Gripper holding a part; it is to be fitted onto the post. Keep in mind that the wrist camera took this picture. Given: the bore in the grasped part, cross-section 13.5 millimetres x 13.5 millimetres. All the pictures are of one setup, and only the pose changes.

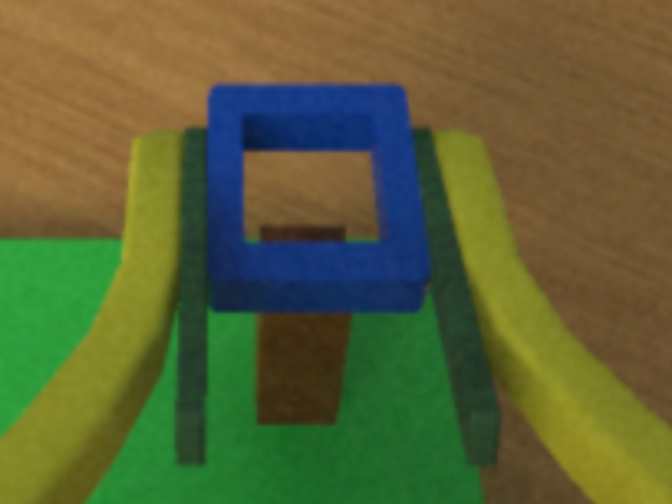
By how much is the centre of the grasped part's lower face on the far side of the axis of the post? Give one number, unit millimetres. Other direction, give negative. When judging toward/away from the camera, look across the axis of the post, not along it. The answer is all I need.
0.0
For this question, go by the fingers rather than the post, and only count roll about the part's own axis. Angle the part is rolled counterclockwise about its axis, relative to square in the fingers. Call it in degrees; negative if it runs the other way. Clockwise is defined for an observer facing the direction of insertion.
0
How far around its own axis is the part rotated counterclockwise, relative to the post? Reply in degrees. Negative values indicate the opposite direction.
0
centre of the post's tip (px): [304, 267]
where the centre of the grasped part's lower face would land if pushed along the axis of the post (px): [304, 267]

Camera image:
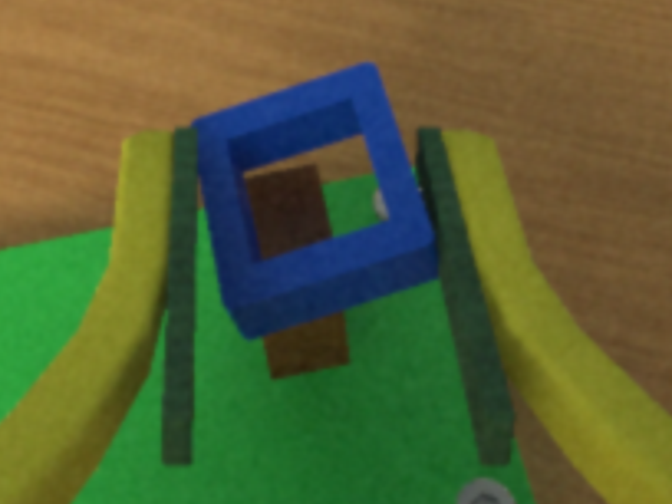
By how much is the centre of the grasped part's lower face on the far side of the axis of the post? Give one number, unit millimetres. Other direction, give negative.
-3.2
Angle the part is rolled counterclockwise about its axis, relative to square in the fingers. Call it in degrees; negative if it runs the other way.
+10
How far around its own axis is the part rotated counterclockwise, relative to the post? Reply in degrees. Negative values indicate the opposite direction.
+2
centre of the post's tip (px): [282, 211]
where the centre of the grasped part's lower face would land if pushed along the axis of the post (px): [322, 235]

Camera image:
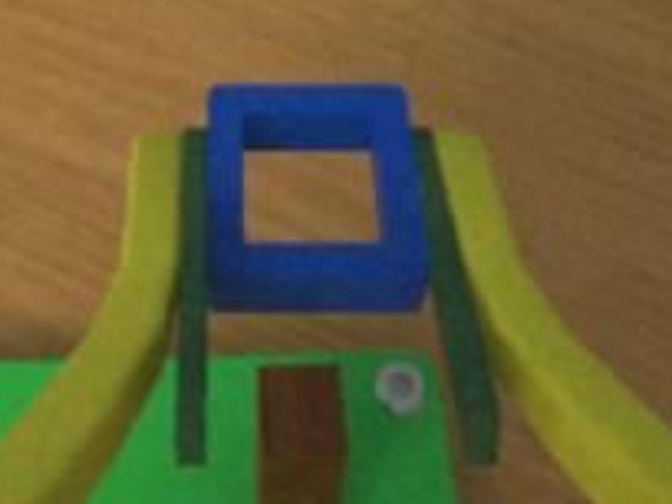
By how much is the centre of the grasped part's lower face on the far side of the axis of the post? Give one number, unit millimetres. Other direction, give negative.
+6.9
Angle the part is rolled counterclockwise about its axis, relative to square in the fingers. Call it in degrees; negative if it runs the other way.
0
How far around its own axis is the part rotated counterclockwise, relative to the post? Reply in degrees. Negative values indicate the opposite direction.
-1
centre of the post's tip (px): [301, 408]
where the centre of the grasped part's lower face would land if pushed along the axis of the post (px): [297, 343]

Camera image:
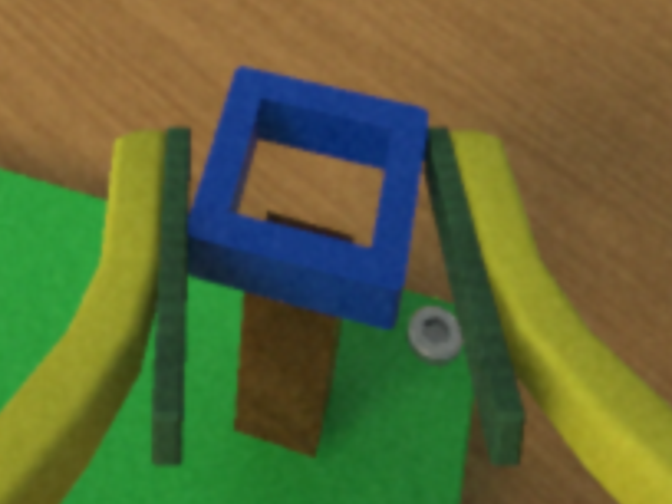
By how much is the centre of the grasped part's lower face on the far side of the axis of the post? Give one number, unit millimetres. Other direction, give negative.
+1.9
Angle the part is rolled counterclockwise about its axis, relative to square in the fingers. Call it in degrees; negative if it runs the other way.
-15
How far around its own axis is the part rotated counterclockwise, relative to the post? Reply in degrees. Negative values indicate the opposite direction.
+2
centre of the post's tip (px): [300, 263]
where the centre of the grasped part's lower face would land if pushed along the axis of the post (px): [304, 246]

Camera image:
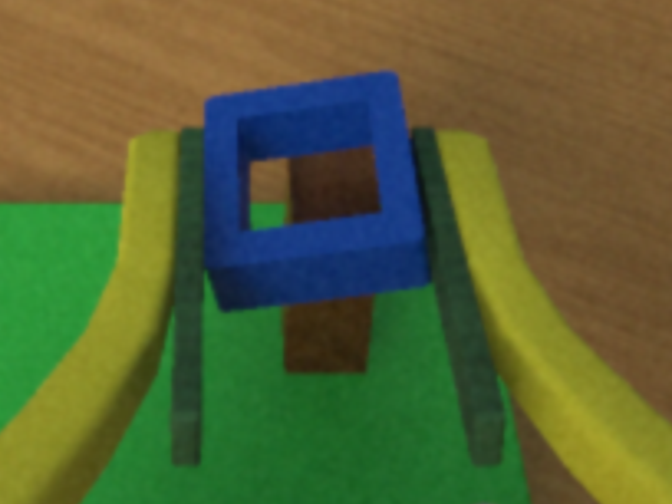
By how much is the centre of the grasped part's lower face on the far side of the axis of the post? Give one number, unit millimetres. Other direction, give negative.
-6.7
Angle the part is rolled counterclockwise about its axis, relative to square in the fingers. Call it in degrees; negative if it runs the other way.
0
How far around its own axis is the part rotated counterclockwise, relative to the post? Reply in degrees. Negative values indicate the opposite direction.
0
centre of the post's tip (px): [333, 179]
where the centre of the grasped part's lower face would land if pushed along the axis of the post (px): [315, 233]

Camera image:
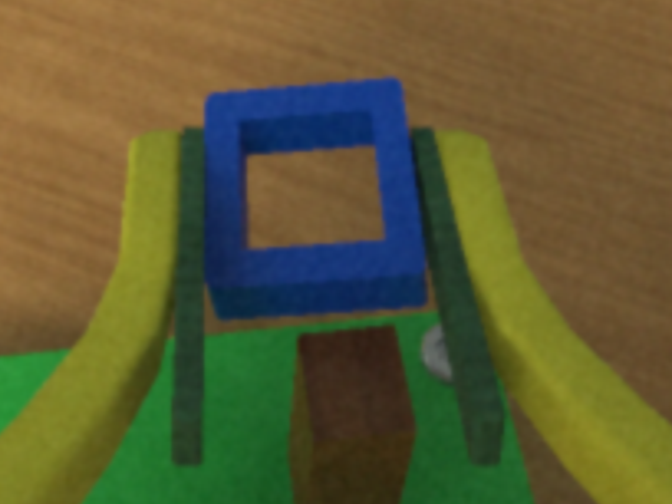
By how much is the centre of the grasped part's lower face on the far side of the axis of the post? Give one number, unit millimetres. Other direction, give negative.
+14.6
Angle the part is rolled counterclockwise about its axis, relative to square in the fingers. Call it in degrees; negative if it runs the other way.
0
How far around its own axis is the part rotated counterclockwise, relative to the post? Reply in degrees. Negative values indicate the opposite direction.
-6
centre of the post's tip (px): [355, 380]
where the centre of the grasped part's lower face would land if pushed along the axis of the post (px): [313, 221]

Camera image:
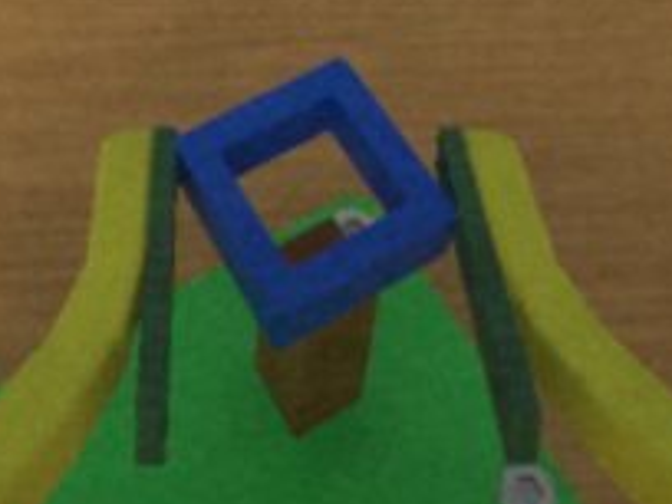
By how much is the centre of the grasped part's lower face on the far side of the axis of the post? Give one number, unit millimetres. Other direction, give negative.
-1.2
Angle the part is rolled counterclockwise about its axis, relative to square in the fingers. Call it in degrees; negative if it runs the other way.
+29
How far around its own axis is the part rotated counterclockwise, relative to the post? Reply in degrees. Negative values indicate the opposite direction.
0
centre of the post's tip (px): [320, 271]
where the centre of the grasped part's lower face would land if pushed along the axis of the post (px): [303, 279]
